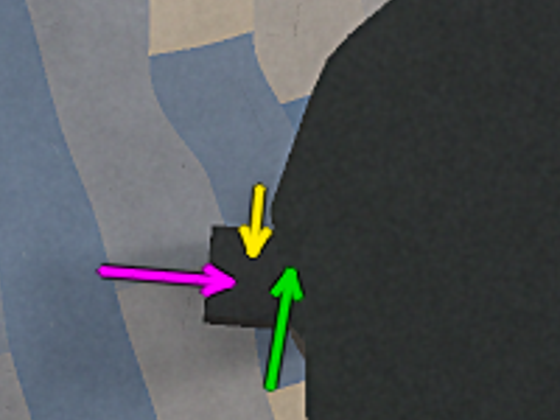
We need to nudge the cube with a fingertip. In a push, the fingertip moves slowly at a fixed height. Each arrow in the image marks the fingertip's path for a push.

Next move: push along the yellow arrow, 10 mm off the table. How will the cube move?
It slides along with almost no turn.
